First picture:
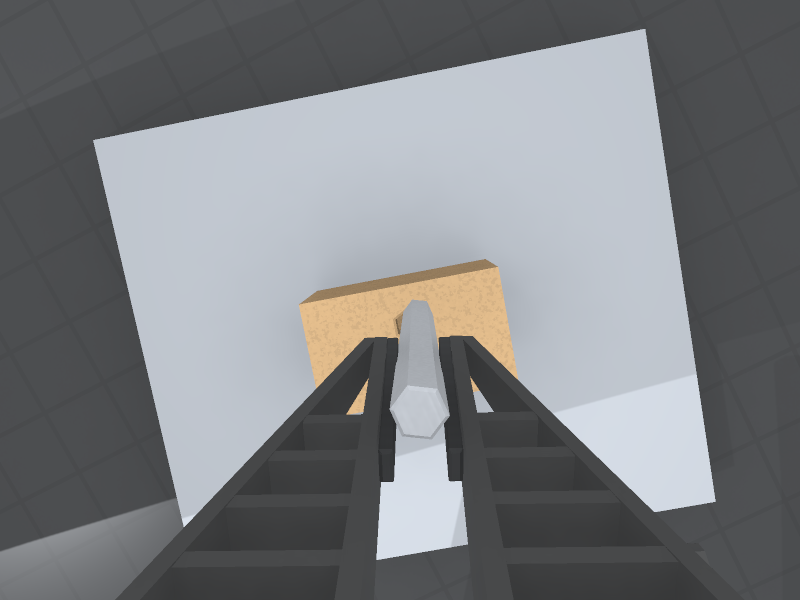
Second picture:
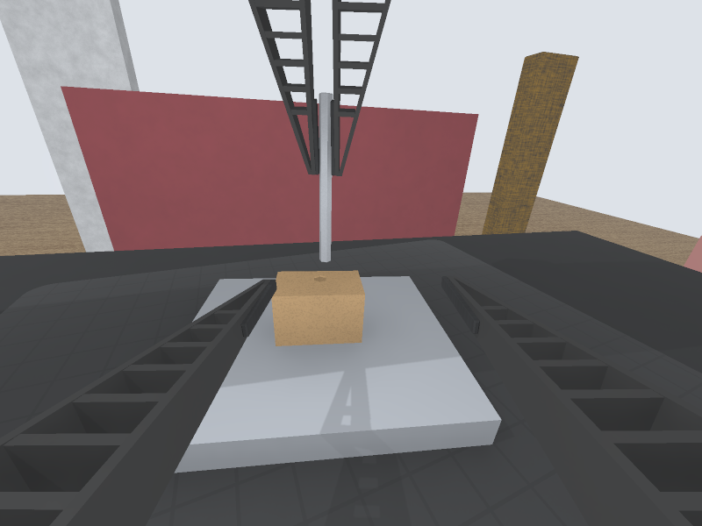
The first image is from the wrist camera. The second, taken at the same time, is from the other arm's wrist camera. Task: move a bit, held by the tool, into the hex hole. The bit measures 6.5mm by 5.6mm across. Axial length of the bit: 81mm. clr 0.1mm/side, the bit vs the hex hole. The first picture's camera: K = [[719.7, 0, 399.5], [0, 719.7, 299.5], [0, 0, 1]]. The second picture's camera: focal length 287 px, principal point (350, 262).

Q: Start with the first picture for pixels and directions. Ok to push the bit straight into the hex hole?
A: Not yet. Twist the bit 13 degrees clockwise, as seen from its rear end. Shift the bit 2.1 mm left and 4.1 mm down in the image. Then push it straight in.
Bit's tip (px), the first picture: (418, 312)
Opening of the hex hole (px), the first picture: (409, 324)
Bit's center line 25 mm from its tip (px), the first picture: (418, 330)
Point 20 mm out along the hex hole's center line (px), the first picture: (408, 339)
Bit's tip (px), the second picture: (325, 260)
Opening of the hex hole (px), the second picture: (320, 278)
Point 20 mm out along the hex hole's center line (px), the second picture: (320, 245)
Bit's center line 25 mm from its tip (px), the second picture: (325, 217)
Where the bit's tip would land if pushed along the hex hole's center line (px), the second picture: (325, 275)
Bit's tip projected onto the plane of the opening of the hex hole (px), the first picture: (418, 307)
